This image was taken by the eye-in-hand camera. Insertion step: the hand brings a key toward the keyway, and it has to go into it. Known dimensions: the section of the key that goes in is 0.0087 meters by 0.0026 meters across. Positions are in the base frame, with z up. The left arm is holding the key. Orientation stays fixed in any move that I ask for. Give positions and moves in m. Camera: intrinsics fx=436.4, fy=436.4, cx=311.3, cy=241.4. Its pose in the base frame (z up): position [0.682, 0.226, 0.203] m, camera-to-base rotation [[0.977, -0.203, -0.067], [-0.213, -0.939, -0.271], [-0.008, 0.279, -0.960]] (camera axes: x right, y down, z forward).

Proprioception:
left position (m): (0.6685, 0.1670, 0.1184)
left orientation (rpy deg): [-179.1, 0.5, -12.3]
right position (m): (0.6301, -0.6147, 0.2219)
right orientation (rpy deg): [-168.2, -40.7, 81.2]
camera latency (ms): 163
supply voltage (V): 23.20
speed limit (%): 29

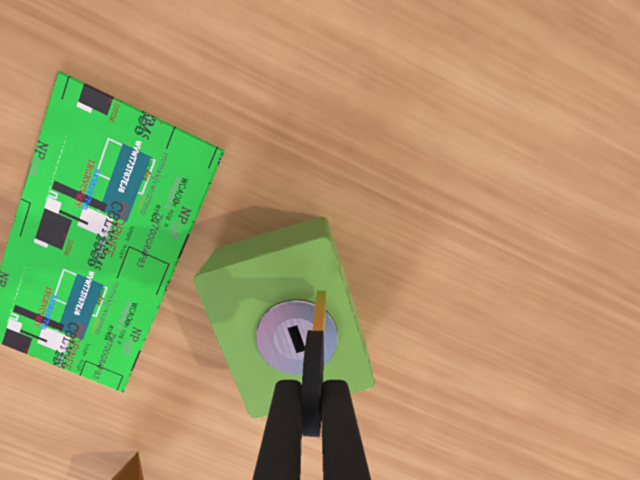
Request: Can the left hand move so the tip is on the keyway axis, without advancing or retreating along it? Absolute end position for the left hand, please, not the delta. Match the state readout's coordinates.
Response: (0.6575, 0.1536, 0.1184)
